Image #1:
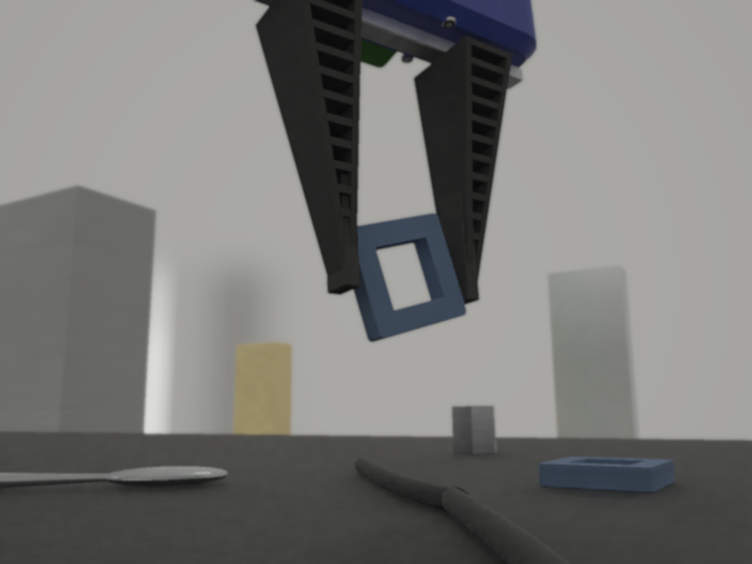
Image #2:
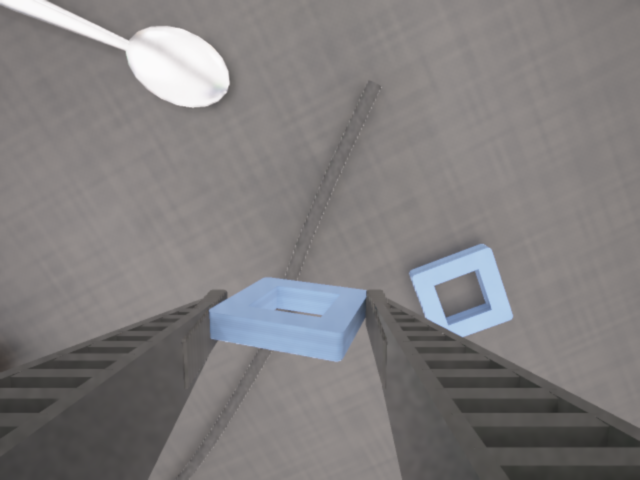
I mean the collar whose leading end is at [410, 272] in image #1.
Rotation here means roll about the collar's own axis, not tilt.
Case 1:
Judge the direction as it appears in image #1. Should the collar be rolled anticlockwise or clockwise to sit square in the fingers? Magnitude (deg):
Clockwise, 16.3 deg

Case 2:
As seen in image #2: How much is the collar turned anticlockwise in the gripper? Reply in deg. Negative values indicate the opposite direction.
-16.3

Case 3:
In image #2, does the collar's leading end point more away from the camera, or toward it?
Away
